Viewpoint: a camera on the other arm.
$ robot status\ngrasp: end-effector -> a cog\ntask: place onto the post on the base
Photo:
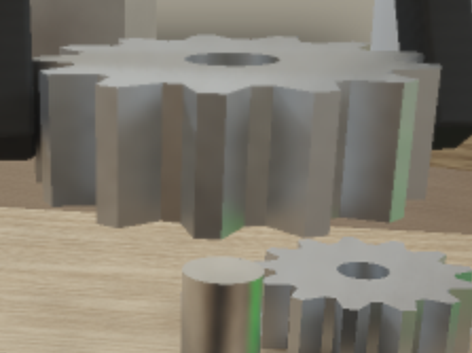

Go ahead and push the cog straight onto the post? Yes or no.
Yes. It's lined up and straight, so push it straight on.
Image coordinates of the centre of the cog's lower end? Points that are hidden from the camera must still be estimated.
(226, 181)
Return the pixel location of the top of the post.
(223, 269)
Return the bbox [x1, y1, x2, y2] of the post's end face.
[182, 256, 264, 284]
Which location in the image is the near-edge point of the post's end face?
(222, 283)
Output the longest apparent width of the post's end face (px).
82
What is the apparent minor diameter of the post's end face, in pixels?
27
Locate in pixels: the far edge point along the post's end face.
(223, 256)
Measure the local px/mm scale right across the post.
6.4
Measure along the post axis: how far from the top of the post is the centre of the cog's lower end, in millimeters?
14 mm
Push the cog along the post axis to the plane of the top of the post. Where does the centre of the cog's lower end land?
(223, 270)
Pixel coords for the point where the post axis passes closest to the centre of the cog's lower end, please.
(226, 181)
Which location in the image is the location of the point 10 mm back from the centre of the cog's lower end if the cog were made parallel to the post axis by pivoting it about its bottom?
(229, 115)
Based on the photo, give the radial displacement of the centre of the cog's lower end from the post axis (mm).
0
